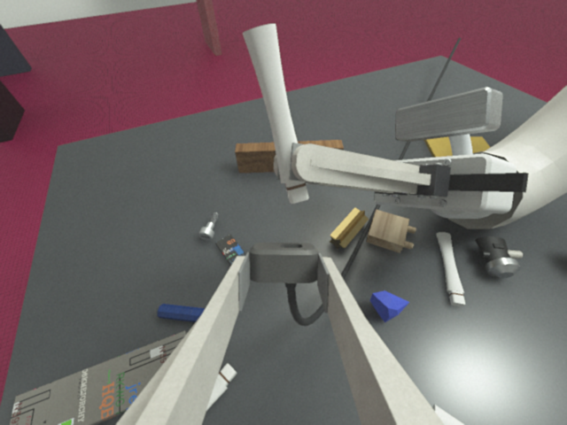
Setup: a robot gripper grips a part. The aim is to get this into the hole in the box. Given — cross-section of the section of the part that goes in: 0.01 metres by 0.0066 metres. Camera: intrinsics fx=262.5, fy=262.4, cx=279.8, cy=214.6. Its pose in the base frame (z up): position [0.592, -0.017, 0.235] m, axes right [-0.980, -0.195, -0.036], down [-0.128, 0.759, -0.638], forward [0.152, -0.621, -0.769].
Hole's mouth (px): (291, 245)
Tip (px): (299, 199)
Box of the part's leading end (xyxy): [289, 196, 308, 203]
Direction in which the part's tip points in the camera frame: [0.24, 0.88, 0.41]
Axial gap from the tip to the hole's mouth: 23.4 mm
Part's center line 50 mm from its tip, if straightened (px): (301, 98)
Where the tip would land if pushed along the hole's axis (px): (298, 243)
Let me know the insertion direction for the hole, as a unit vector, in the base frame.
[-0.09, 0.66, -0.74]
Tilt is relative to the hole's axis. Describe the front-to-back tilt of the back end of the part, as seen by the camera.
Leaning toward the camera
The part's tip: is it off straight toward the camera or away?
Away, by 17°.
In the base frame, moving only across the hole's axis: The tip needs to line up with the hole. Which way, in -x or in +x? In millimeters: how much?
+x, 2.9 mm
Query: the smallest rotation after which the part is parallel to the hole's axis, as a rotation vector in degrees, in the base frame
[18, -8, -9]
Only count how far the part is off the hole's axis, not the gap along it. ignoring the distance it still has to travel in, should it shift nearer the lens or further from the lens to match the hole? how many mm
nearer the lens, 4.9 mm
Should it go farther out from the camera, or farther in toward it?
Farther in toward the camera, 4.9 mm.
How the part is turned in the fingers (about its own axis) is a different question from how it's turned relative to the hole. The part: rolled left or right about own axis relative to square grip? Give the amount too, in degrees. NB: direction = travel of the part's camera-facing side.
Left, 30°
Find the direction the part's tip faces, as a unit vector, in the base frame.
[-0.29, 0.37, -0.88]
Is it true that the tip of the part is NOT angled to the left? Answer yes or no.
yes
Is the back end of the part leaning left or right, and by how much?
Left, 13°
